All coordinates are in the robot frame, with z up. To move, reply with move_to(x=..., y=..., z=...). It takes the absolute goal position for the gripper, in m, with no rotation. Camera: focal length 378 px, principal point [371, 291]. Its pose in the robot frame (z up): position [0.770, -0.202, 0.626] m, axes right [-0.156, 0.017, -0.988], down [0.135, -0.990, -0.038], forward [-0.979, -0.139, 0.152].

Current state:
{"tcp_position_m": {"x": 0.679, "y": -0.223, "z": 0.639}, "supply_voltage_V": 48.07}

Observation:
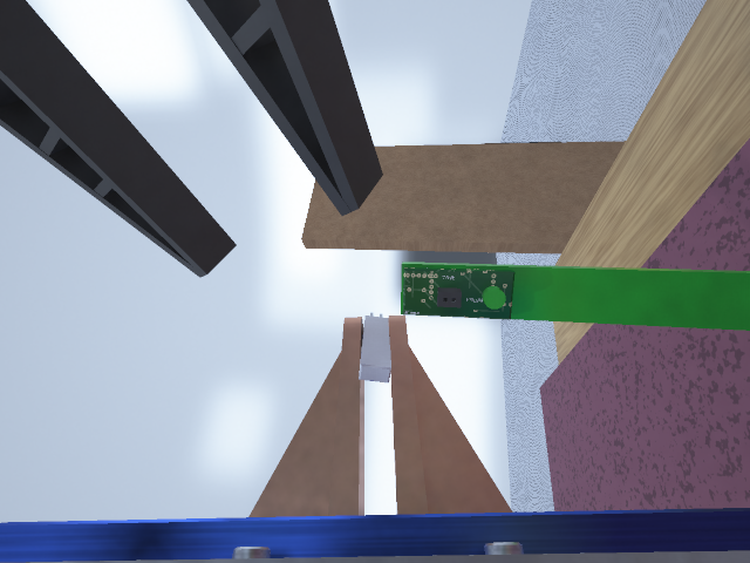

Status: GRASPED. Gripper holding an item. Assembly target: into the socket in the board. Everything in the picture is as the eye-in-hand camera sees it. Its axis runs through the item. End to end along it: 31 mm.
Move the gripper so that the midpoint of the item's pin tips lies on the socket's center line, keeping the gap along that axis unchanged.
move_to(x=0.679, y=-0.224, z=0.618)
